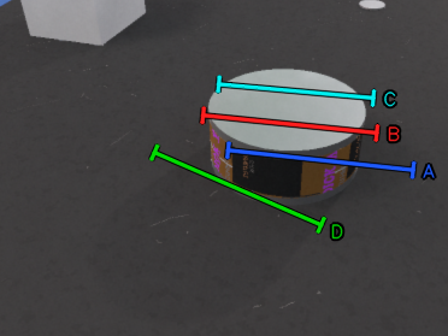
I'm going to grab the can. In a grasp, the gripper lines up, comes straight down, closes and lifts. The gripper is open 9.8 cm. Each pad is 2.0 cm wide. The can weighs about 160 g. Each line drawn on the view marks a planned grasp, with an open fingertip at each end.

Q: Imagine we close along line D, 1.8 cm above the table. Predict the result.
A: The fingers miss it, and close on air.
